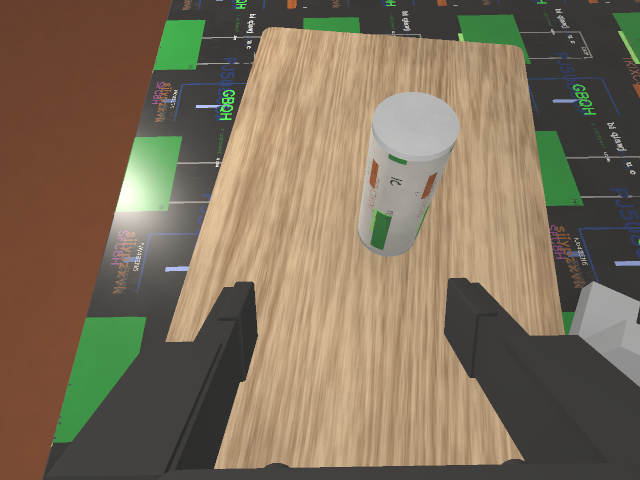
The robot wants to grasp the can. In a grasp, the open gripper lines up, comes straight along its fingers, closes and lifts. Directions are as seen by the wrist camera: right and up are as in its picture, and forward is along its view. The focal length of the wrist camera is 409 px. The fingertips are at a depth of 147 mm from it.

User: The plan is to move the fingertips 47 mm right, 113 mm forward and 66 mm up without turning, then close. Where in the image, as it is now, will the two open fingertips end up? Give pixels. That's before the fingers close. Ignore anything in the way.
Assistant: (357, 175) and (464, 173)

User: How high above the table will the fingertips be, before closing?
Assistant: 112 mm

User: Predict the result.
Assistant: It slips out as the fingers close.

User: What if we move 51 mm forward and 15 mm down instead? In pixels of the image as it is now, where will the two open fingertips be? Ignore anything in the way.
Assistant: (272, 322) and (413, 319)

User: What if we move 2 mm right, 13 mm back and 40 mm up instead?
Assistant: (256, 193) and (464, 189)
